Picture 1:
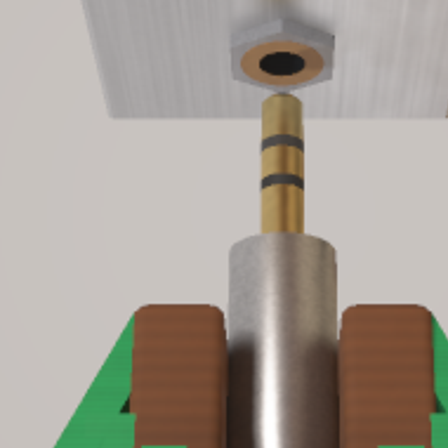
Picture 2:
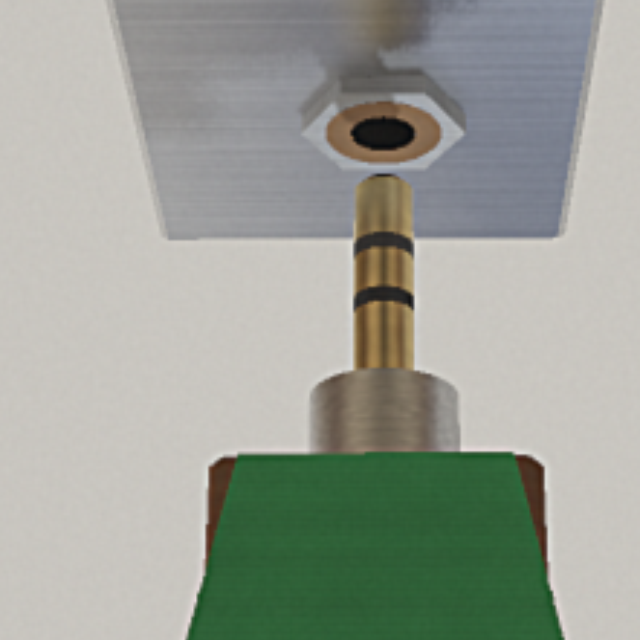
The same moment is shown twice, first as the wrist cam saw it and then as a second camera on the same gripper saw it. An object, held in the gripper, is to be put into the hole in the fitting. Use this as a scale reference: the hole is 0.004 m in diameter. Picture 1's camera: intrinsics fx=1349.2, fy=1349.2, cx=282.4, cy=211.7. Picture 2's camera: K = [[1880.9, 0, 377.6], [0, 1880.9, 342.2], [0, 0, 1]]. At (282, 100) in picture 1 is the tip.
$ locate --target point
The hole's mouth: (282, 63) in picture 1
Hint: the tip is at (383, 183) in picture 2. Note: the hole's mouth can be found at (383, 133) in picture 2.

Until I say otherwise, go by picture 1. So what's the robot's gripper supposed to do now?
It's lined up and straight, so slide it straight in.
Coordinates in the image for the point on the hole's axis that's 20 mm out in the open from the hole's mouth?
(282, 283)
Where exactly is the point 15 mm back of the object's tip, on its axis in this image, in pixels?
(282, 265)
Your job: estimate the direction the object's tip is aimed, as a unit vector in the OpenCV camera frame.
[0.00, -0.90, 0.43]
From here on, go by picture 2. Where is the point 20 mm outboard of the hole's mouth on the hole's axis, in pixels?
(383, 439)
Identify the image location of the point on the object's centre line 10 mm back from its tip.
(383, 335)
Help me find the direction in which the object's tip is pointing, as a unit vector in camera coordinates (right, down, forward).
[0.00, -0.90, 0.43]
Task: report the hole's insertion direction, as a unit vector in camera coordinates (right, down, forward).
[0.00, -0.90, 0.43]
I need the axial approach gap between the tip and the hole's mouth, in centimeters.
0.35 cm
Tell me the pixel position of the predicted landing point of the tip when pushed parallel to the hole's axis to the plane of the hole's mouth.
(383, 133)
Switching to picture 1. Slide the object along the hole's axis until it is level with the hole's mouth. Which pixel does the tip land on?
(282, 63)
